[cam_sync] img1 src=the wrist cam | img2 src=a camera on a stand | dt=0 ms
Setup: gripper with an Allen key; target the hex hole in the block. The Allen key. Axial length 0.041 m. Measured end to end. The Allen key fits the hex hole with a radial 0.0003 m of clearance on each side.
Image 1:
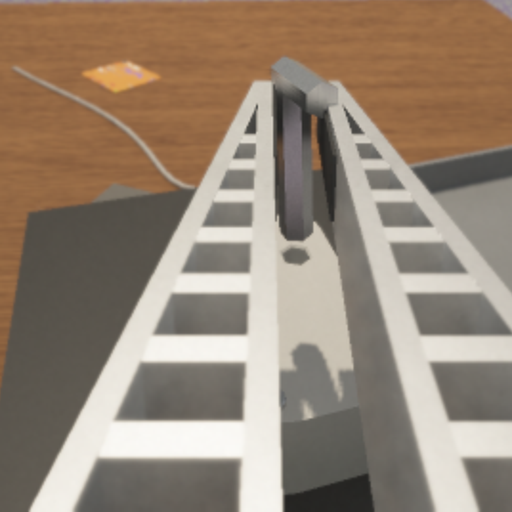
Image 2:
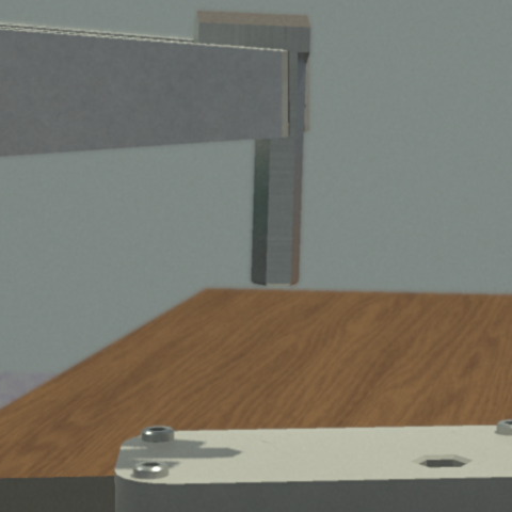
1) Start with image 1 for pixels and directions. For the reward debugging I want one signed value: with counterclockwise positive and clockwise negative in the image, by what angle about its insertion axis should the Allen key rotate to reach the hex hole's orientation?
-8°
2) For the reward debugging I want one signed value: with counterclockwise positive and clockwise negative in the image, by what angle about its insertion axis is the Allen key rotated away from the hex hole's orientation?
8°
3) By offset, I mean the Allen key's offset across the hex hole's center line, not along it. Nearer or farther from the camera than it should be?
nearer
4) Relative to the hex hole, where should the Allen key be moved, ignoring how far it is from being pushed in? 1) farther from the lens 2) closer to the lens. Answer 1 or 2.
1
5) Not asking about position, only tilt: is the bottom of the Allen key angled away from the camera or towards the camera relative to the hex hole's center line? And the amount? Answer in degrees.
Towards, 2 degrees
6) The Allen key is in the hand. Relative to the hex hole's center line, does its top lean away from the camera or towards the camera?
Away
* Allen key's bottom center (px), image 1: [296, 233]
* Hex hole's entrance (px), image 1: [295, 254]
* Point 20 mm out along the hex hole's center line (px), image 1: [297, 192]
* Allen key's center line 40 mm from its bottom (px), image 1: [292, 66]
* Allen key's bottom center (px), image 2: [274, 284]
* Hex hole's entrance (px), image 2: [442, 460]
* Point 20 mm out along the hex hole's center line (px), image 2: [442, 330]
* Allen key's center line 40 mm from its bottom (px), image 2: [282, 21]
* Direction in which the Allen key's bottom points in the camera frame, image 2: [-0.04, 1.00, 0.09]
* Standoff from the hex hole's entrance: 26.1 mm
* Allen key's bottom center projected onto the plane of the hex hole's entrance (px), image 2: [276, 451]
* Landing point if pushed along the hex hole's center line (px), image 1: [294, 326]
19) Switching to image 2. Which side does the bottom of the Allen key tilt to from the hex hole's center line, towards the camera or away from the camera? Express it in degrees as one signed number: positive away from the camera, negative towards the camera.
-2
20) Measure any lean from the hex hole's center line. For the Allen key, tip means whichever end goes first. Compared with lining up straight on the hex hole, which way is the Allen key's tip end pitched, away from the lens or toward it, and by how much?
Toward the lens, 2°
